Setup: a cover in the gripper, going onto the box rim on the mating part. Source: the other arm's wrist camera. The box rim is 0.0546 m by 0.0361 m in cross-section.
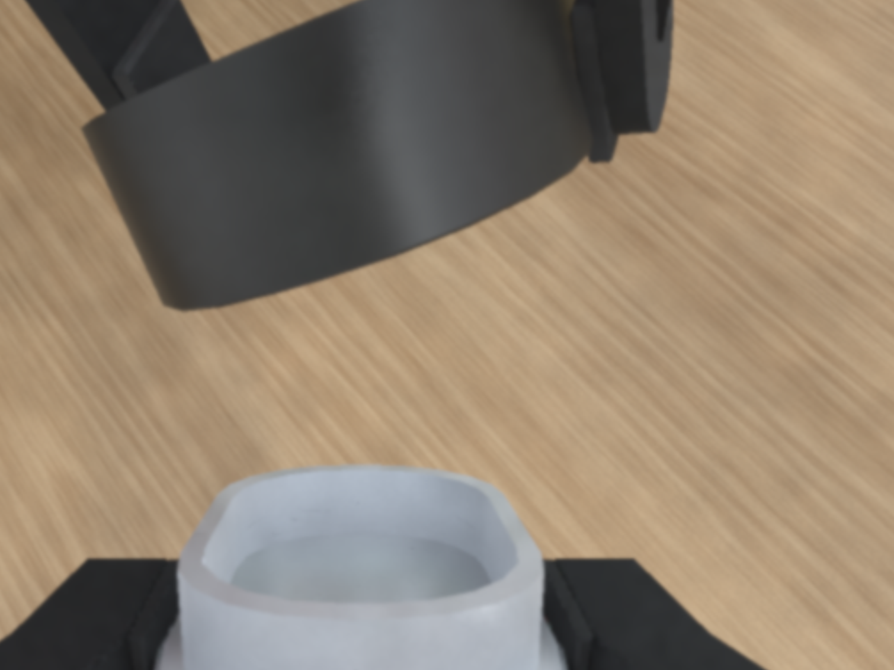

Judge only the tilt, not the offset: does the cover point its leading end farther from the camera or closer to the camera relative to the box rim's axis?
farther
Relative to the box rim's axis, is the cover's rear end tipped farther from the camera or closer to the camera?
closer
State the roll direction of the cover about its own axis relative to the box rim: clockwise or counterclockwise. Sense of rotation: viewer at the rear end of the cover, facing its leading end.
clockwise
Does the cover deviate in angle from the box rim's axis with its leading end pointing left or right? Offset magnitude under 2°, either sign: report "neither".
right
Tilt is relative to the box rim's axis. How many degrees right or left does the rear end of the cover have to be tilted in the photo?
19° right.
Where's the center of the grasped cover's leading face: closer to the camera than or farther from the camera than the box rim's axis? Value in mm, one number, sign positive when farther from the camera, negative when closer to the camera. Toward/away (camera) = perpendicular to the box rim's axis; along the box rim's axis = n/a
2.5
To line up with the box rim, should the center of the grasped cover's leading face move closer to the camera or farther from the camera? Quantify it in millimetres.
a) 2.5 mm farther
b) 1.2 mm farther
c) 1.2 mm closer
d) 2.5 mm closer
d
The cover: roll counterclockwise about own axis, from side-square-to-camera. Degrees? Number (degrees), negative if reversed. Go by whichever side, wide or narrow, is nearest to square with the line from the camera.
-17
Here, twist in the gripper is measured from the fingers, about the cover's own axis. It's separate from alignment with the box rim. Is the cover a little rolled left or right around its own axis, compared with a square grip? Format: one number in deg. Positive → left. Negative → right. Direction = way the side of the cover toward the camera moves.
-10
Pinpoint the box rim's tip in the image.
(360, 520)
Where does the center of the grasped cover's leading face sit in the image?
(395, 197)
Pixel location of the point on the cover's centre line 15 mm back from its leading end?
(347, 43)
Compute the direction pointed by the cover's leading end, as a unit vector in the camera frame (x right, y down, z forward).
[0.33, 0.84, 0.43]
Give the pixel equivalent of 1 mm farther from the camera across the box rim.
2.6
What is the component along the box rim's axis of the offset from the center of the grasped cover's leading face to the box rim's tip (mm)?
34.6 mm
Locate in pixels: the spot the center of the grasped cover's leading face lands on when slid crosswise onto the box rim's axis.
(360, 195)
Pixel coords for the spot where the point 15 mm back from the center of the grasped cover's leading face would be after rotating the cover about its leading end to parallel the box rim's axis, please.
(397, 38)
